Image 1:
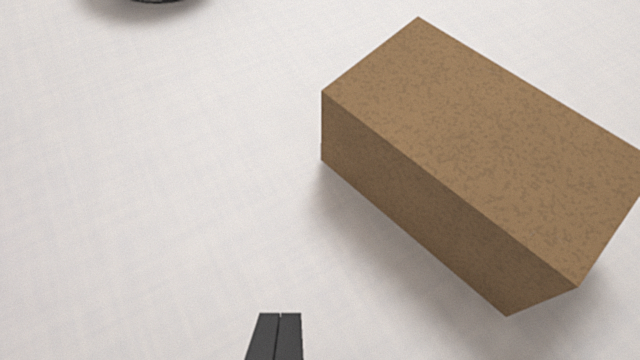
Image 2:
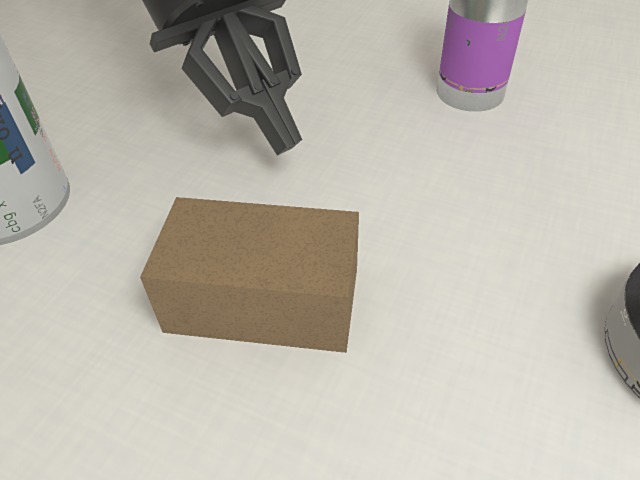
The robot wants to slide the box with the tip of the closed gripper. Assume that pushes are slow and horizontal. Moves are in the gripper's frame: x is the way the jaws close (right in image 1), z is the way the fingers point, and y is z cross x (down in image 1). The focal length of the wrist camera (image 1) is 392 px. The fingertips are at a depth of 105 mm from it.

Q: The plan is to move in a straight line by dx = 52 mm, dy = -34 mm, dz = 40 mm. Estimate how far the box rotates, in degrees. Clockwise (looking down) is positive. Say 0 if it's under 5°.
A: 0
